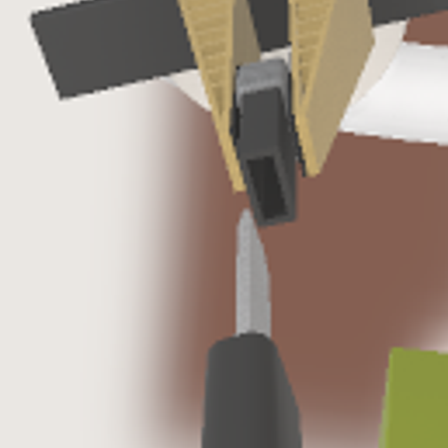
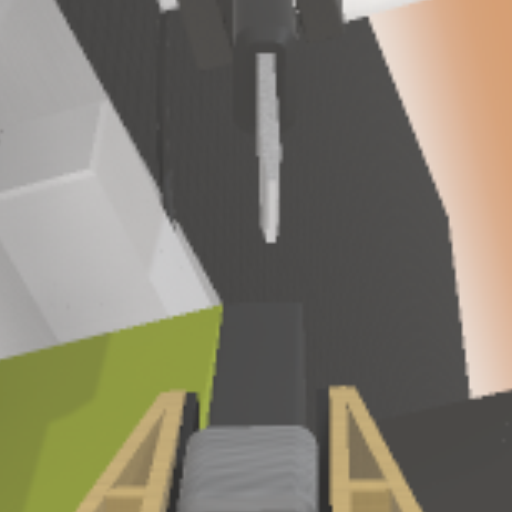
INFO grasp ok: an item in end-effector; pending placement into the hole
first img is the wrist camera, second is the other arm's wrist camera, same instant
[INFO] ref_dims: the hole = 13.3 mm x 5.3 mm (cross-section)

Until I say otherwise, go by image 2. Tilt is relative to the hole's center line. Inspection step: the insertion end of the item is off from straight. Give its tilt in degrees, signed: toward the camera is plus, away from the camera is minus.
-3°
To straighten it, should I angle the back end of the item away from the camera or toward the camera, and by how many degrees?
Away from the camera, 3 degrees
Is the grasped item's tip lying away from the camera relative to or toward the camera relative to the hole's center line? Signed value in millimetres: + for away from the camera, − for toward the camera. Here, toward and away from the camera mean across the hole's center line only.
-7
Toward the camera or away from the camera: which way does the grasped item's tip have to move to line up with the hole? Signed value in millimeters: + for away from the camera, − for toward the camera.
7
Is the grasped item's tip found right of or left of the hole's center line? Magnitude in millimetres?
0 mm
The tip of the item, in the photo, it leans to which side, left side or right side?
right
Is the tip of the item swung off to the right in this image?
Yes.
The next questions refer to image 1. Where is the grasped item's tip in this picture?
[253, 231]
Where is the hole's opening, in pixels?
[267, 188]
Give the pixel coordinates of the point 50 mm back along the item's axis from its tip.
[254, 392]
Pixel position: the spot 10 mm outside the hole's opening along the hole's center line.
[266, 212]
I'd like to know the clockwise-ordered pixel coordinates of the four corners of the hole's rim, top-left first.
[246, 160], [272, 155], [288, 215], [263, 220]
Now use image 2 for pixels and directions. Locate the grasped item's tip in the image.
[271, 212]
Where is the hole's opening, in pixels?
[265, 373]
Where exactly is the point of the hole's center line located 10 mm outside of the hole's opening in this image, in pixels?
[267, 334]
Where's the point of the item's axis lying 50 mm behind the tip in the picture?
[265, 78]
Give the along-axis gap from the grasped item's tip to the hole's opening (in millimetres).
30 mm
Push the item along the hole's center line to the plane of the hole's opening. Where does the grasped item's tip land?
[264, 311]
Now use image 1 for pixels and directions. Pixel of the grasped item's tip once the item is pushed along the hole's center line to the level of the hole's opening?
[257, 155]
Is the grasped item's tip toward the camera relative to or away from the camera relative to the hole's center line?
toward
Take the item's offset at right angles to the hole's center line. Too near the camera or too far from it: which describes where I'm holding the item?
Too near the camera.
